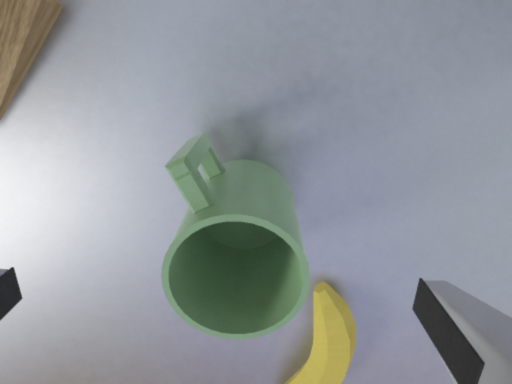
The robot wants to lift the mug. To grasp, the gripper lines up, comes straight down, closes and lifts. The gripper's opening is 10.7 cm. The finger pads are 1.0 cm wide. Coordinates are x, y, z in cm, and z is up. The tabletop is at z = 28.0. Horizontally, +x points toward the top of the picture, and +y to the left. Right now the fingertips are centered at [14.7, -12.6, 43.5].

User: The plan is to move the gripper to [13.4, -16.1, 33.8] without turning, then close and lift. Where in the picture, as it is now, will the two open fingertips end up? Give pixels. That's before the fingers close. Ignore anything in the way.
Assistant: [204, 195] and [400, 200]

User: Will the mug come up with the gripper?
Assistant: No.

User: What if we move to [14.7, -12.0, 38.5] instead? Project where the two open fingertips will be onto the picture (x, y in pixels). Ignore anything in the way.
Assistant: [86, 207] and [349, 214]

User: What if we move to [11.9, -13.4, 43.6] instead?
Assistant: [68, 364] and [429, 374]
